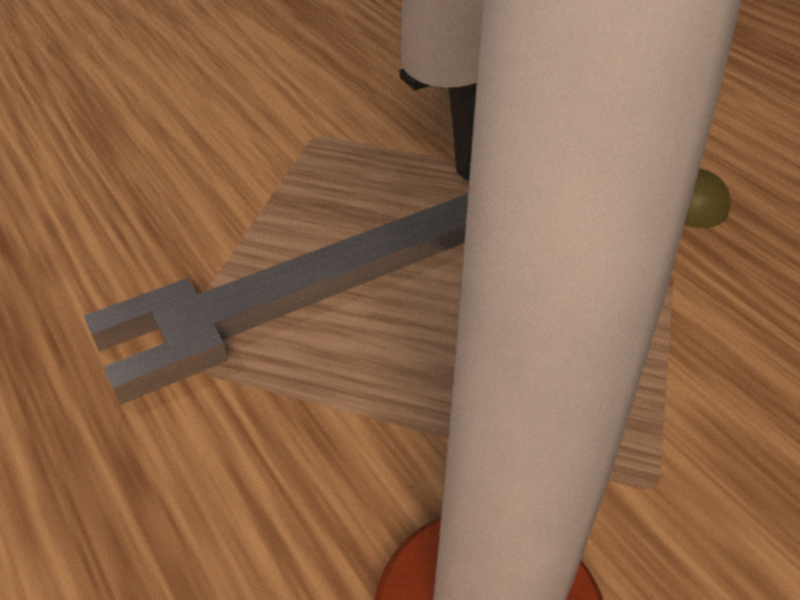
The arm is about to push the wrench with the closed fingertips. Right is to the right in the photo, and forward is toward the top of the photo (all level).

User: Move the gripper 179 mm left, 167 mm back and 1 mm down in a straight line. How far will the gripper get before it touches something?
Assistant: About 87 mm
